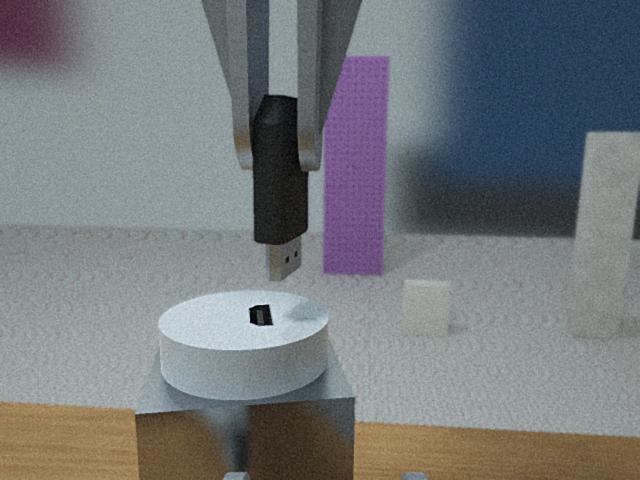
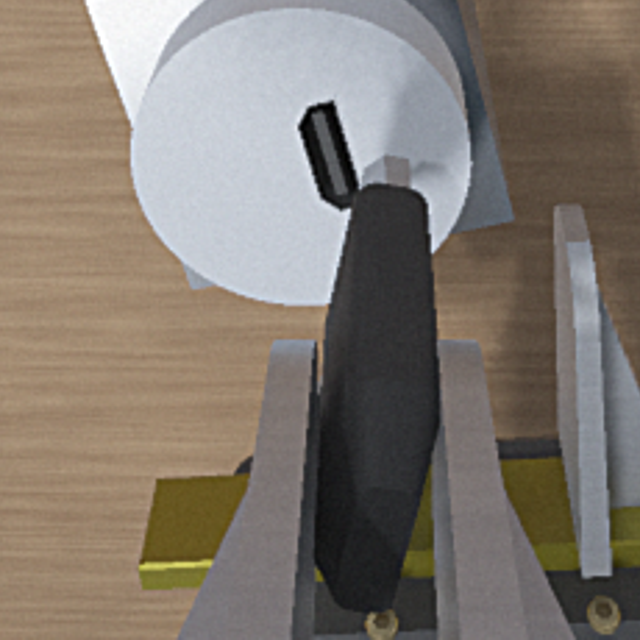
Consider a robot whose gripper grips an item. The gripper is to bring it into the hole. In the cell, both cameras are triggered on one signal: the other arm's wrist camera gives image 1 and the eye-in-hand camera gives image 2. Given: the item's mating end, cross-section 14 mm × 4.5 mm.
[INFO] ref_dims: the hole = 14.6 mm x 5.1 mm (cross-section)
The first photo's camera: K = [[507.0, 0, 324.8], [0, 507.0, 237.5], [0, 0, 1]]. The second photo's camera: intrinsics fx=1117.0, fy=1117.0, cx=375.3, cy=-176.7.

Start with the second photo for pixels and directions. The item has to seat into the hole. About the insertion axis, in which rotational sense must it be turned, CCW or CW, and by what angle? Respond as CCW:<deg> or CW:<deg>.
CCW:26

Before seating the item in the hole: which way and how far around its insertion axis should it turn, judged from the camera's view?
counterclockwise 26°

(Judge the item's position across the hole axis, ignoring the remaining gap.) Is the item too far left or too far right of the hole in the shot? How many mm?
Right, 5 mm

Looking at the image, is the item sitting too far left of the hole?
No

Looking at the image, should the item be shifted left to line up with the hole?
Yes

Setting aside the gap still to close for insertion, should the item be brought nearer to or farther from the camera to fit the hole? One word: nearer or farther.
farther

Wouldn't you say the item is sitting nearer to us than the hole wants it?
Yes
